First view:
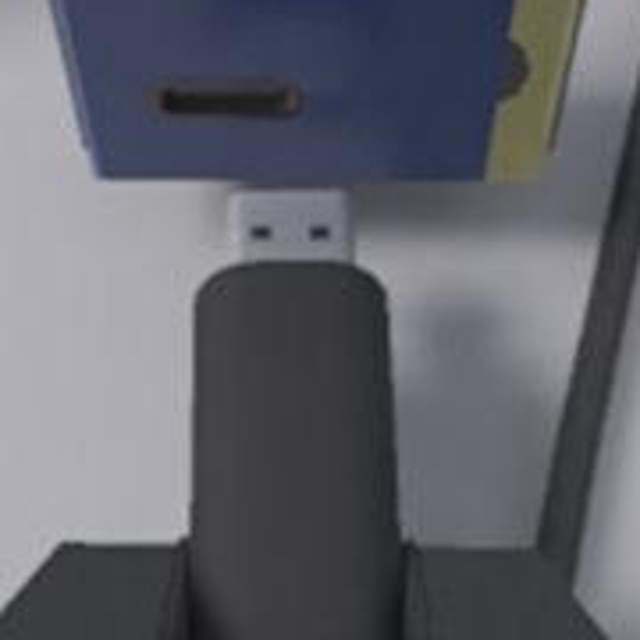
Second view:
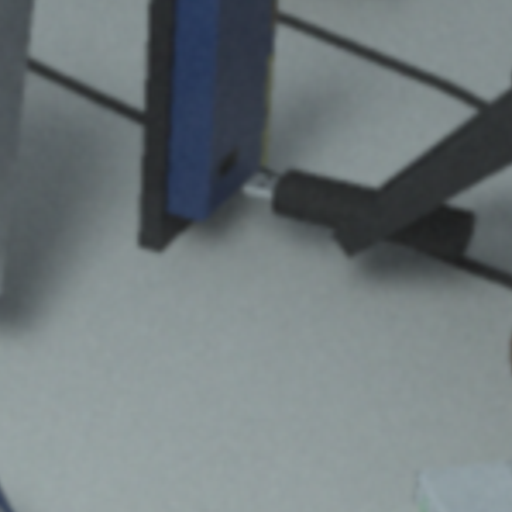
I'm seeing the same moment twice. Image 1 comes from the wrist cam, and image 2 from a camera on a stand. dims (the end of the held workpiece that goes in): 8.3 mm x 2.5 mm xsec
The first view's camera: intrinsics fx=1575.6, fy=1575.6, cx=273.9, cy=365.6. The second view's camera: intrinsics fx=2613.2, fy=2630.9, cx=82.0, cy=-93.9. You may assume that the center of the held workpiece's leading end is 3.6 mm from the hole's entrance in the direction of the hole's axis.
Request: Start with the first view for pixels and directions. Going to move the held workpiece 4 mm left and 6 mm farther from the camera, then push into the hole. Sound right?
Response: No. That move goes the wrong way. Shift the held workpiece 4 mm left and 6 mm closer to the camera. Then push it straight in.
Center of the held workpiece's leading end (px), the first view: (289, 199)
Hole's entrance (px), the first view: (224, 101)
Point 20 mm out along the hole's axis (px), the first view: (213, 389)
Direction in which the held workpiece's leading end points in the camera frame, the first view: [-0.01, -0.88, 0.47]
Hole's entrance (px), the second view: (228, 162)
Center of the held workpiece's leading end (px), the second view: (250, 183)
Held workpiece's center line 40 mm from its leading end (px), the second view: (432, 226)
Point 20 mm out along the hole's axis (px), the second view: (316, 186)
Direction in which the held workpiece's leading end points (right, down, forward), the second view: [-0.89, -0.17, 0.43]
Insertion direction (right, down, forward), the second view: [-0.87, -0.21, 0.44]
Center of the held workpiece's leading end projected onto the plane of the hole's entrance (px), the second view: (235, 179)
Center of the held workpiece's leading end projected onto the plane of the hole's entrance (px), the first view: (290, 153)
